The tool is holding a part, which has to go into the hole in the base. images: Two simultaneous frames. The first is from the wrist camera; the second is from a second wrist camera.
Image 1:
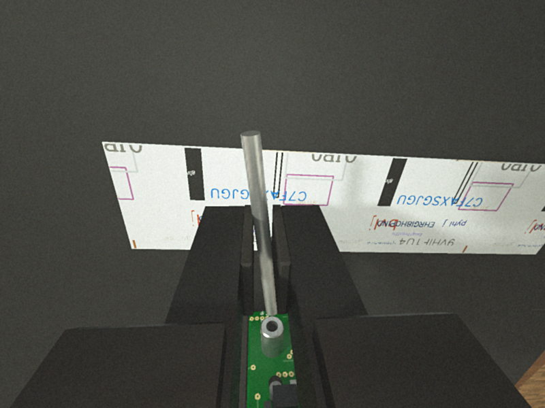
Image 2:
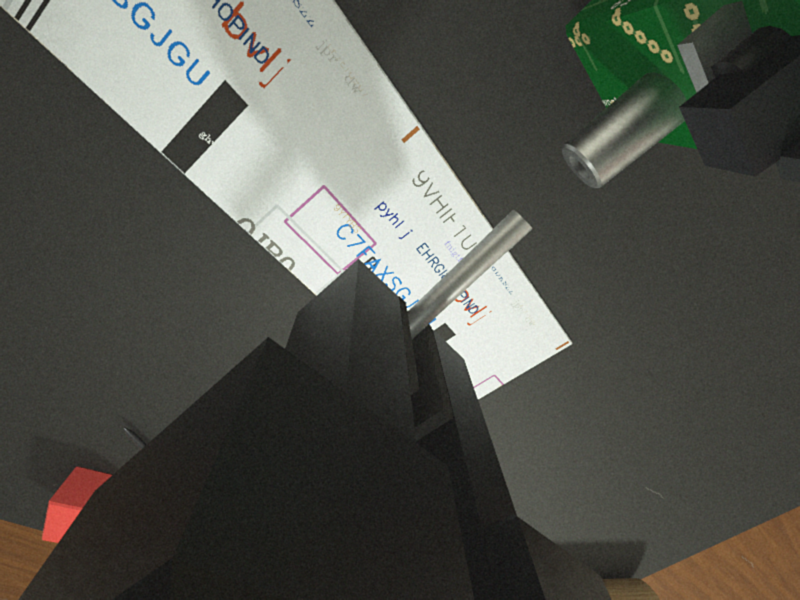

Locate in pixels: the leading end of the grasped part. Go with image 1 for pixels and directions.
(272, 310)
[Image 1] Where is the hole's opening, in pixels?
(272, 326)
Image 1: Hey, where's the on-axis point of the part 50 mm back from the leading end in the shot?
(257, 188)
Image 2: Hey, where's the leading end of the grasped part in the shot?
(522, 219)
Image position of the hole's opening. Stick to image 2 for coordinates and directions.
(579, 168)
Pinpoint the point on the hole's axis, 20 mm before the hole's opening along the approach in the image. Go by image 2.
(479, 249)
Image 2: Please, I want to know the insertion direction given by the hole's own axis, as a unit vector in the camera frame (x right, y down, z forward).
[0.73, -0.61, -0.30]
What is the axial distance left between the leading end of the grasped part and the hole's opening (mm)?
11 mm
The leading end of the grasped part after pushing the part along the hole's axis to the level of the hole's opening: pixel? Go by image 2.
(583, 169)
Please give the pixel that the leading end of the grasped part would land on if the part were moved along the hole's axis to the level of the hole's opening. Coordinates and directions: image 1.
(272, 329)
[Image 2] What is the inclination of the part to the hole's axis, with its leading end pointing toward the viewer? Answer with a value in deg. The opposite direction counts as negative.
1
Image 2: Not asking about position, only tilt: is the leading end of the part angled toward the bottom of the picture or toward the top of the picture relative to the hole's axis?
Up
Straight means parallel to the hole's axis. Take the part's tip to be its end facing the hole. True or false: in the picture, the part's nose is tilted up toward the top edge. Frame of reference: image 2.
True
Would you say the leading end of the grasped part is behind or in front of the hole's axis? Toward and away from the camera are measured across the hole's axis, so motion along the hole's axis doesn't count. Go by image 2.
In front
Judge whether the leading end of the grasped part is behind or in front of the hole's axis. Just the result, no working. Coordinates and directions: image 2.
In front
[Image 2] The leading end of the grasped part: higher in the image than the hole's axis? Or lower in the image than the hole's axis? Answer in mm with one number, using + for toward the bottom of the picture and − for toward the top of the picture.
1
